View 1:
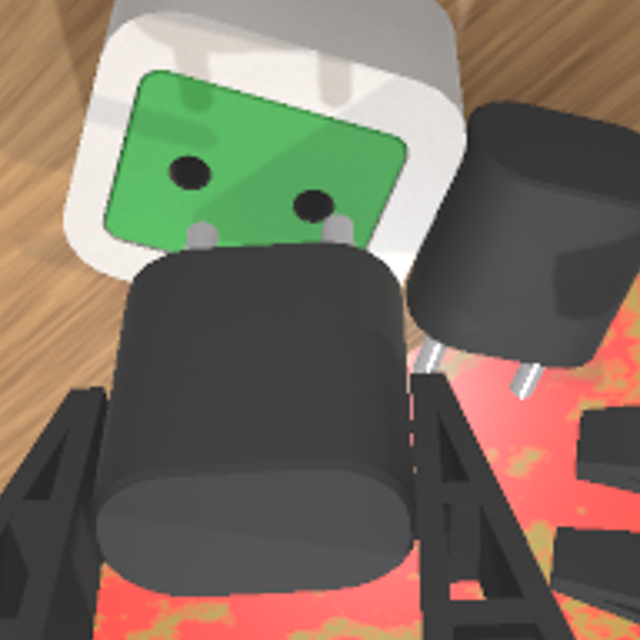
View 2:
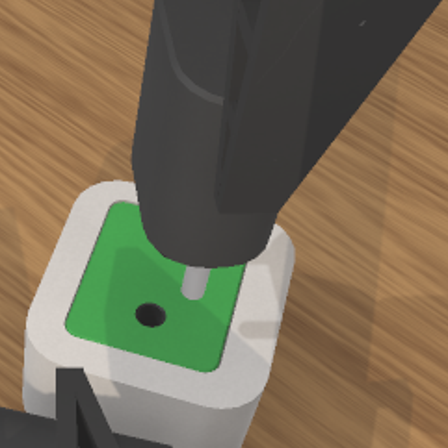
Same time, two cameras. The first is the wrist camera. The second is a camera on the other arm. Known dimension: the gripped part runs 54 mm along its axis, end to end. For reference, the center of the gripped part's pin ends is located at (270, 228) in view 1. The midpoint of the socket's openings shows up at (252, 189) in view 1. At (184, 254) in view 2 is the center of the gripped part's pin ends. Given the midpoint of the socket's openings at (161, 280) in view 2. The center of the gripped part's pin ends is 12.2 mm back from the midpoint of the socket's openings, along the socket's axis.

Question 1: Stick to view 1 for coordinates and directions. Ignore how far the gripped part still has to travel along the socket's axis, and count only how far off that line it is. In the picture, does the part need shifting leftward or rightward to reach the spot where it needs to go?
It needs shifting leftward.

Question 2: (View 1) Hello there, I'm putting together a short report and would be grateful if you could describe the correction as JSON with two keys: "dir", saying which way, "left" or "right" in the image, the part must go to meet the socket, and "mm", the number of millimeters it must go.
{"dir": "left", "mm": 3}

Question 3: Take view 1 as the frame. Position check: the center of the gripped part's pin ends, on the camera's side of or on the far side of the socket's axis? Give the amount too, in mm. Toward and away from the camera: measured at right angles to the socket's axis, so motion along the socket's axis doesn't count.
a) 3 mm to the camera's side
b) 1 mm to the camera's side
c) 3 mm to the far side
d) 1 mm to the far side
a

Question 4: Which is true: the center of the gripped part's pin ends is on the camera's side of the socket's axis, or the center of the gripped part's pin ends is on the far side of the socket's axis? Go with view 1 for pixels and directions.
camera's side

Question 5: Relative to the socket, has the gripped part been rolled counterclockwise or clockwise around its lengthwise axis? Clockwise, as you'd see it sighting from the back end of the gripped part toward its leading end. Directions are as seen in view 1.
counterclockwise

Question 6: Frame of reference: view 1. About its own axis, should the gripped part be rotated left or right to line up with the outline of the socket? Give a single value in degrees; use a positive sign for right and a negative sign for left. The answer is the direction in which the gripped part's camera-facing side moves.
22

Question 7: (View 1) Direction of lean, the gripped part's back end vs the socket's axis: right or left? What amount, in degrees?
1° right

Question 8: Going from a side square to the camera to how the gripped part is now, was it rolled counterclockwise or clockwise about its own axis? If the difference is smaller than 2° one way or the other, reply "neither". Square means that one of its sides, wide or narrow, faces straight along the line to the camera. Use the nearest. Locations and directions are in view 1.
counterclockwise

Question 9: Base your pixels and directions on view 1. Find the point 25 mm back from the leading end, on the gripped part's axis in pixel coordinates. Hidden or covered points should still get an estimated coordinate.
(264, 352)

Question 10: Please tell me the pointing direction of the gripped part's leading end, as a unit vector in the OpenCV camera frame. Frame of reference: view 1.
[-0.03, -0.68, 0.73]

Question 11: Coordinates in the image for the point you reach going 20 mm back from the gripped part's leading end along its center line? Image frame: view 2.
(201, 182)

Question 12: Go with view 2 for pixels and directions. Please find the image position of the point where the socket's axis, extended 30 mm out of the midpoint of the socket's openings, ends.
(184, 176)

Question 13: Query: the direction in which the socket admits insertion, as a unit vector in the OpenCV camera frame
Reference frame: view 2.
[-0.06, 0.60, 0.80]

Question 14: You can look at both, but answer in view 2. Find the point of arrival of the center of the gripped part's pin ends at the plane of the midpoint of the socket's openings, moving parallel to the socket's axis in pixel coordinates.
(175, 293)

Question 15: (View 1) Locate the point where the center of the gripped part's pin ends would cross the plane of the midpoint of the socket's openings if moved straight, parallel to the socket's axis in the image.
(274, 176)
